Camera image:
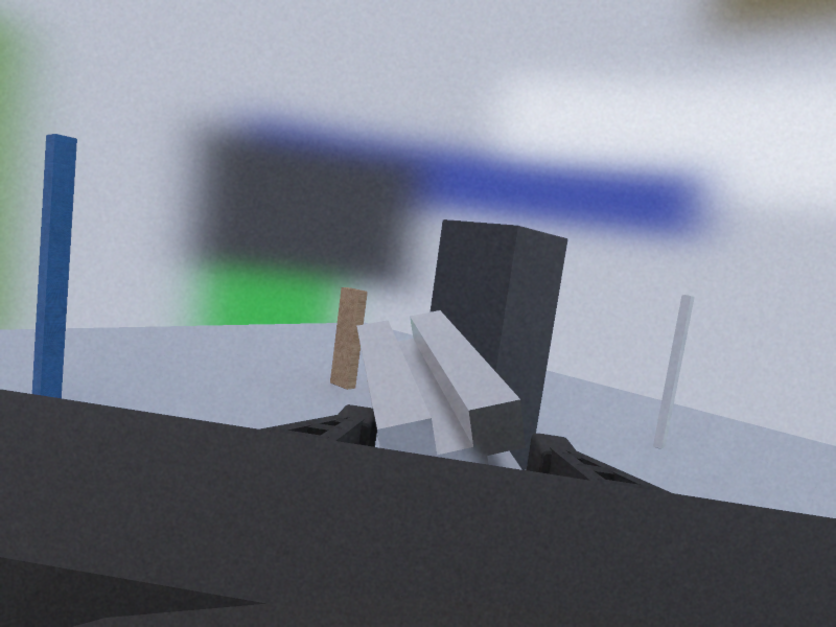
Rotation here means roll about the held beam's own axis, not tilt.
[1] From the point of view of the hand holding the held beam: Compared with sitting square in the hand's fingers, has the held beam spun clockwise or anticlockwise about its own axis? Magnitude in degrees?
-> Anticlockwise, 15.6°
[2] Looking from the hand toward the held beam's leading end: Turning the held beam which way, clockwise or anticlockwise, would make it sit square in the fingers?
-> Clockwise
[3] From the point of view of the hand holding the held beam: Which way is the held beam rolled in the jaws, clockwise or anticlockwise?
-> Anticlockwise
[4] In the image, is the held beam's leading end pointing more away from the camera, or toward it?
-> Away
